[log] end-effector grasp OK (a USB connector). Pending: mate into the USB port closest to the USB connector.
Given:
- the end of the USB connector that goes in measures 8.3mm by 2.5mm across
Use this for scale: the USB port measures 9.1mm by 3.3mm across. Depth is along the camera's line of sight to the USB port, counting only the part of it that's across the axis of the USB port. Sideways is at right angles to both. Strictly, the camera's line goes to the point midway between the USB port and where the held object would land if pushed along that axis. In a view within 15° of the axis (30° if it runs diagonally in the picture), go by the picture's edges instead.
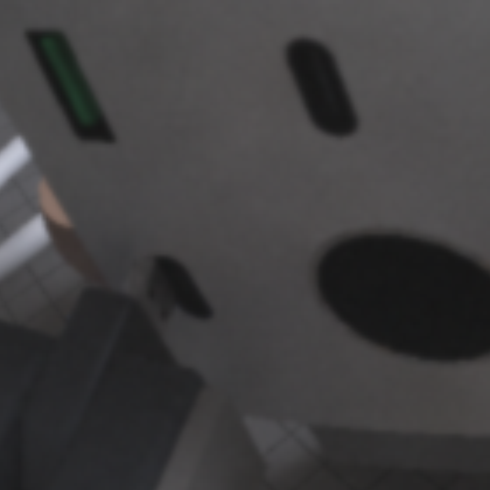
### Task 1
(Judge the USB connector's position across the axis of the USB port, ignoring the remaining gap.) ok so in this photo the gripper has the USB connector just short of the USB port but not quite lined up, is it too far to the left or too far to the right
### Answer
too far to the left
